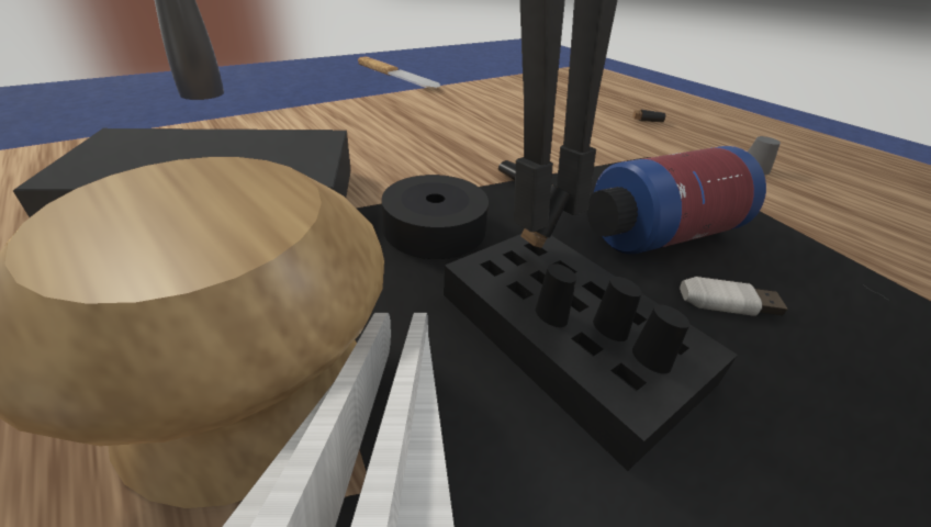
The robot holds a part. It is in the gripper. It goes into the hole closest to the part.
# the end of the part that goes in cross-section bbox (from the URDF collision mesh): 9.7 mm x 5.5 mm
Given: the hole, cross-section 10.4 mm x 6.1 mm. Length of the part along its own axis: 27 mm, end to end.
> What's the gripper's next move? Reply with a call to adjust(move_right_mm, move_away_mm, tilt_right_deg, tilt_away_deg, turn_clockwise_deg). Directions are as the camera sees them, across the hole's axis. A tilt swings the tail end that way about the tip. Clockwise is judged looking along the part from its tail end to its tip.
adjust(2.6, 3.2, -18, -23, -4)

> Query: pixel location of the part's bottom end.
[530, 242]

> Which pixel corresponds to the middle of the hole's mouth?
[535, 248]

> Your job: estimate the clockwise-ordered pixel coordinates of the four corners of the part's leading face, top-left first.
[520, 236], [527, 238], [541, 247], [534, 246]

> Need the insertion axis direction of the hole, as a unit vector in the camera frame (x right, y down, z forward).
[-0.05, 0.80, 0.60]

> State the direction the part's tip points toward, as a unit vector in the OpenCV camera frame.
[-0.43, 0.86, 0.27]

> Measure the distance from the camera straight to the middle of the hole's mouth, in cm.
20.9 cm

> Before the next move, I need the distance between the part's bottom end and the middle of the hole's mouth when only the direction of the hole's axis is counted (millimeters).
5.3 mm

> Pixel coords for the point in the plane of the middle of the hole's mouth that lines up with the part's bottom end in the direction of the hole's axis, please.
[529, 251]

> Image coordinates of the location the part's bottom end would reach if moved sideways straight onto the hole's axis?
[537, 239]
